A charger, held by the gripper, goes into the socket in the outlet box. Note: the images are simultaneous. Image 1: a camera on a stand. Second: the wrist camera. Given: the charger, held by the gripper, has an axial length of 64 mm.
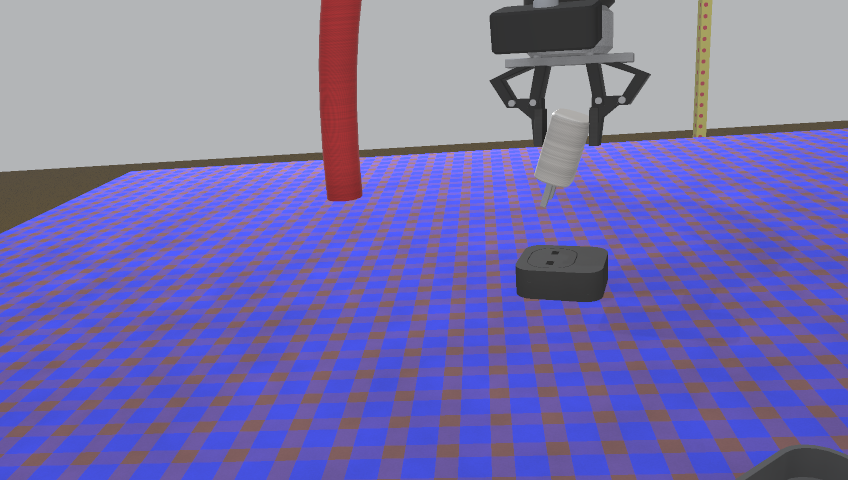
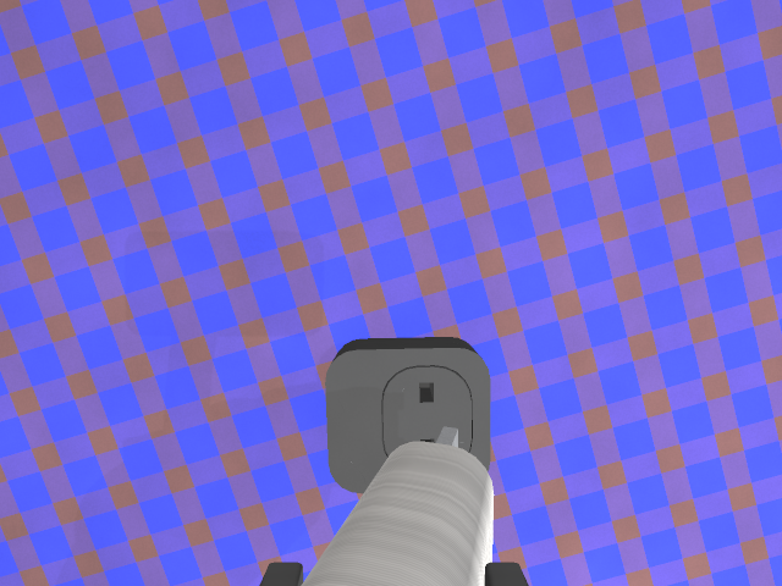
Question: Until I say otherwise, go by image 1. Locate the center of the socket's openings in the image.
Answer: [552, 257]

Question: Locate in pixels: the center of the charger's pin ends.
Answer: [546, 202]

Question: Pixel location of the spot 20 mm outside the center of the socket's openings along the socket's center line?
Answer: [552, 231]

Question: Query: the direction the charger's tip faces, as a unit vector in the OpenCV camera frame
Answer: [-0.22, 0.90, 0.39]

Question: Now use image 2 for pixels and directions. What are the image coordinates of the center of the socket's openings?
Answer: [427, 420]

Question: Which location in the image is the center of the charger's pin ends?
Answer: [450, 476]

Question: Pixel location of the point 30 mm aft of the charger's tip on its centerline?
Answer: [425, 551]

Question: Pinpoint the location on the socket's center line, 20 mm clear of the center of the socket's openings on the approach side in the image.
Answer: [431, 444]

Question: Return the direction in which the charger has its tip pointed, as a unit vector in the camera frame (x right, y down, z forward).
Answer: [0.31, -0.10, 0.95]

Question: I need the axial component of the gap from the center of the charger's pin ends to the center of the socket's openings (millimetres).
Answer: 42.7 mm

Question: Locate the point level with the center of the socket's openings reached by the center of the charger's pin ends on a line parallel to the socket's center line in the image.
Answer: [435, 416]

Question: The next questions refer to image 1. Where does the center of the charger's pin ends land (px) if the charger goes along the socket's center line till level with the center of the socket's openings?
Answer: [547, 258]

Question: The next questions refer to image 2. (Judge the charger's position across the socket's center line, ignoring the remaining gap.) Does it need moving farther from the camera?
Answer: Yes.

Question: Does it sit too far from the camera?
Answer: No.

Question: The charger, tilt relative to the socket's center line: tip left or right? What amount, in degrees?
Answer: right, 17 deg

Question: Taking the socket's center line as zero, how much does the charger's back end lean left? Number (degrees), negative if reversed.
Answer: 17

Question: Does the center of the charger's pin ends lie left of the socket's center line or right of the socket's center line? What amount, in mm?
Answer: right, 3.5 mm

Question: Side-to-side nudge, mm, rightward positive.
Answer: -3.5 mm
